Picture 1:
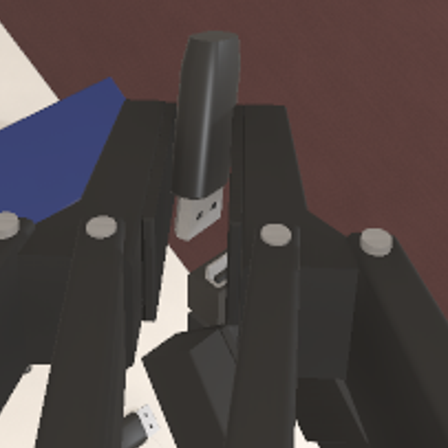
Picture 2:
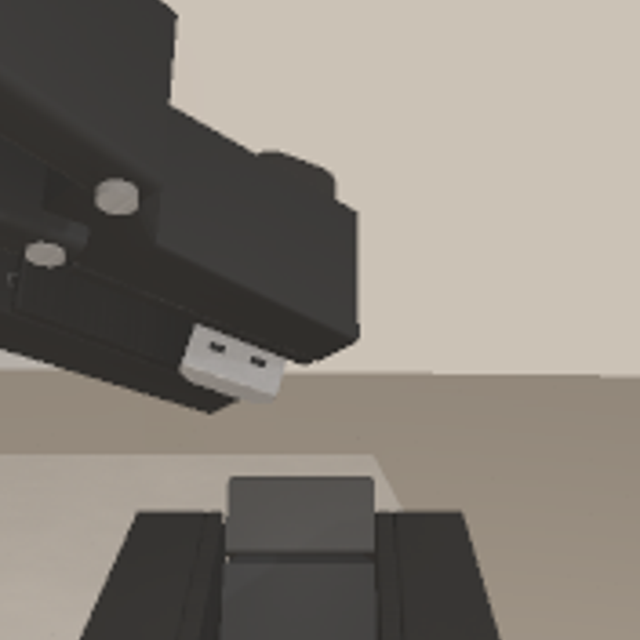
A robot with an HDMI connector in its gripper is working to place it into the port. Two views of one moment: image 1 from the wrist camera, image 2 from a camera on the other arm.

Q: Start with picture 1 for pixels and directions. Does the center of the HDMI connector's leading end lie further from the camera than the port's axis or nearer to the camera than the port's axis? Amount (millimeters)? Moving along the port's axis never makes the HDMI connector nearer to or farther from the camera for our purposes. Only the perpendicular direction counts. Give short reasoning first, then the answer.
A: Picture 1: tip at x=195, y=226, port at x=233, y=263
Picture 2: tip at x=226, y=387, port at x=302, y=488
Let g be the gap along the axis, d the offset away from picture 1's camera, and s the offset to the right in picture 1
s ≈ -8.4 mm
In picture 1 it looks 6.9 mm out along the axis: 0.76 g + 0.65 d + 0.02 s = 6.9
In picture 2 it looks 14.1 mm out along the axis: 0.94 g - 0.23 d + 0.26 s = 14.1
Solving: g = 15.5 mm, d = -7.3 mm
So: 7.3 mm nearer
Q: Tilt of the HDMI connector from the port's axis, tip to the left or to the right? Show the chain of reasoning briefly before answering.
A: Tip at x=195, y=226
30 mm back along its center line: x=209, y=89
If it were straight, that would be at x=197, y=101
The difference has a component of 10.6 px to the right
At about 4.96 px/mm, that's 10.6 / 4.96 = 2.1 mm
Its back end leans asin(2.1 / 30) = 4° that way, so its tip points to the left
So: left
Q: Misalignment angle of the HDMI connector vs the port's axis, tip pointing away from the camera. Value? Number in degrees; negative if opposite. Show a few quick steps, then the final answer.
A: Tip at x=195, y=226
30 mm back along its center line: x=209, y=89
If it were straight, that would be at x=197, y=101
The difference has a component of 16.0 px further from the camera
At about 2.35 px/mm, that's 16.0 / 2.35 = 6.8 mm
Its back end leans asin(6.8 / 30) = 13° that way, so its tip points nearer to the camera
So: -13
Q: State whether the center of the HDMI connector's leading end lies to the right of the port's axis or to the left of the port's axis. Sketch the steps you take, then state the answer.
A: Tip at x=195, y=226, port at x=233, y=263
Gap along the axis ≈ 15.6 mm
Pushed straight in, it lands at x=194, y=285
Its miss has a component of 37.7 px to the left
Scale that way ≈ 4.46 px/mm
Offset = 37.7 / 4.46 = 8.5 mm
So: left
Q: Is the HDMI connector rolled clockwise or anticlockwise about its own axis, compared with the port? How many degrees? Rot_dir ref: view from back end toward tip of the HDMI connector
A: 16 degrees anticlockwise
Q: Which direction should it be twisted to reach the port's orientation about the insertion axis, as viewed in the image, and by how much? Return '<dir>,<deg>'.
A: clockwise,16
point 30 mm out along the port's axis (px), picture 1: x=237, y=150
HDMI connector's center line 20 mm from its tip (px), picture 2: x=261, y=276
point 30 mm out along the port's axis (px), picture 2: x=306, y=295
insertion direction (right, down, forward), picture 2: [0.00, 0.87, -0.49]
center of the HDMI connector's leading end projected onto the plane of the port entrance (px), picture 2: x=220, y=491
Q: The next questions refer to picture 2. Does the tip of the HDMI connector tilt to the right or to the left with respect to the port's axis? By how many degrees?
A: 13 degrees left
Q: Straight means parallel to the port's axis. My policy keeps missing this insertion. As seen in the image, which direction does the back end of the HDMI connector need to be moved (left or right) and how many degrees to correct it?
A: Left, 13 degrees
